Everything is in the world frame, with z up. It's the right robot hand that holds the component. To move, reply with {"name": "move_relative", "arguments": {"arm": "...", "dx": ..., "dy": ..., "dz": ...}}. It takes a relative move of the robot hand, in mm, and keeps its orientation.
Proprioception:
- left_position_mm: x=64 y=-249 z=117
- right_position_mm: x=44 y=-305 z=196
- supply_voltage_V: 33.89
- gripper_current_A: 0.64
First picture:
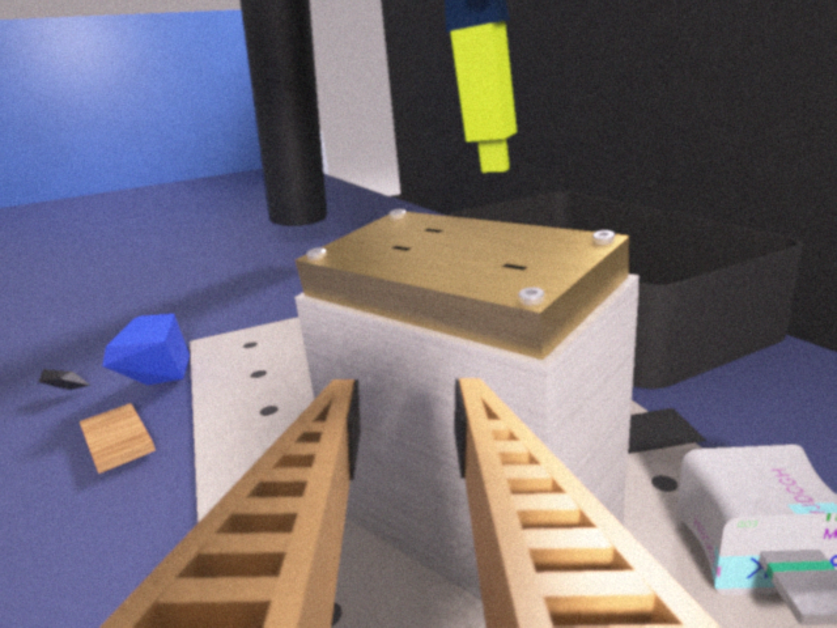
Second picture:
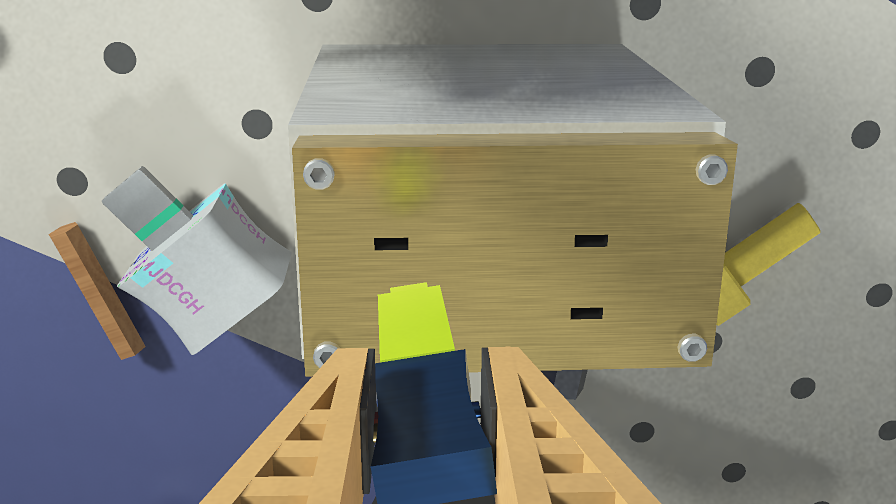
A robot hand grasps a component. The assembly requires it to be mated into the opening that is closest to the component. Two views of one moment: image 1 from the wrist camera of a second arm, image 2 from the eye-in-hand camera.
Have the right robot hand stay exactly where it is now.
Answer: {"name": "move_relative", "arguments": {"arm": "right", "dx": 0, "dy": 0, "dz": 0}}
